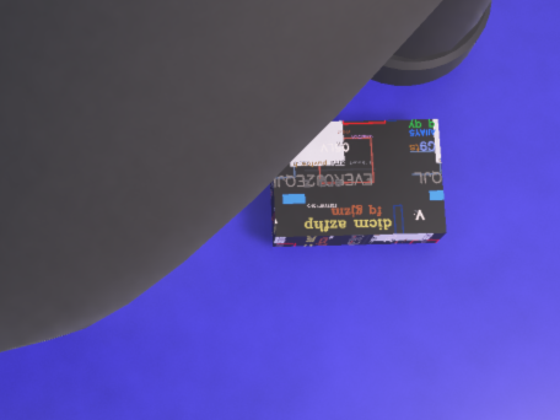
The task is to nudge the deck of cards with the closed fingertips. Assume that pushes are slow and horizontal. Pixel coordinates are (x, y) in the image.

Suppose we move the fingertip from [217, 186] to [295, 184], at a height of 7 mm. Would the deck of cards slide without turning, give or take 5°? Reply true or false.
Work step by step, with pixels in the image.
In the image, it goes mostly right.
The center of mass is at [354, 183].
The push's line passes through the center of mass.
Pushing right, through the center of mass, slides it with almost no turn.
Answer: true
